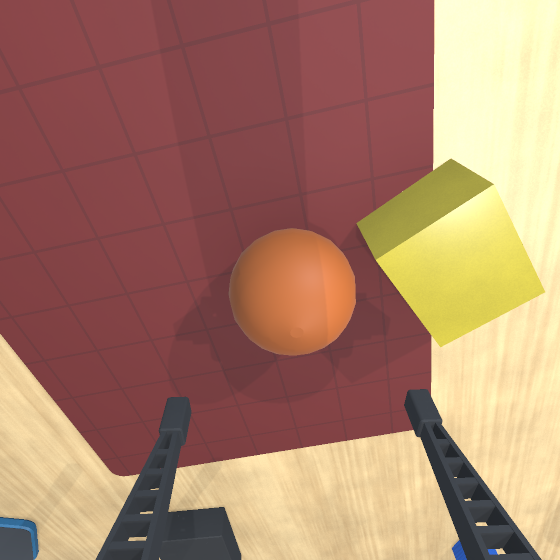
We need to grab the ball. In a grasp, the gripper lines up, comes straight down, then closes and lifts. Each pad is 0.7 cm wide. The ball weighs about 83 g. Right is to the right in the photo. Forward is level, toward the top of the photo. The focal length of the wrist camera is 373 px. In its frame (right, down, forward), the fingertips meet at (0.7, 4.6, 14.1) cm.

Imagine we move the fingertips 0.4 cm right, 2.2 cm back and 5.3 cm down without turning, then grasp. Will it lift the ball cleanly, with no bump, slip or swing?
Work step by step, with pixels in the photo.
Open fingertips: (220, 351) and (373, 346)
Their height above the table: 4.3 cm
Way in: clear.
The fingers overlap it by 0.8 cm from their tips.
They meet a corner or a slope.
That's too steep for friction to hold.
Answer: No.

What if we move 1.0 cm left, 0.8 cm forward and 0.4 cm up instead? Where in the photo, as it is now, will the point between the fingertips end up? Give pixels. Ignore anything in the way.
(273, 394)

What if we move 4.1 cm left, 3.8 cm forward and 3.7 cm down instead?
(191, 265)

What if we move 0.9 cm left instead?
(275, 401)

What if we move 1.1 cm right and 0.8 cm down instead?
(325, 383)
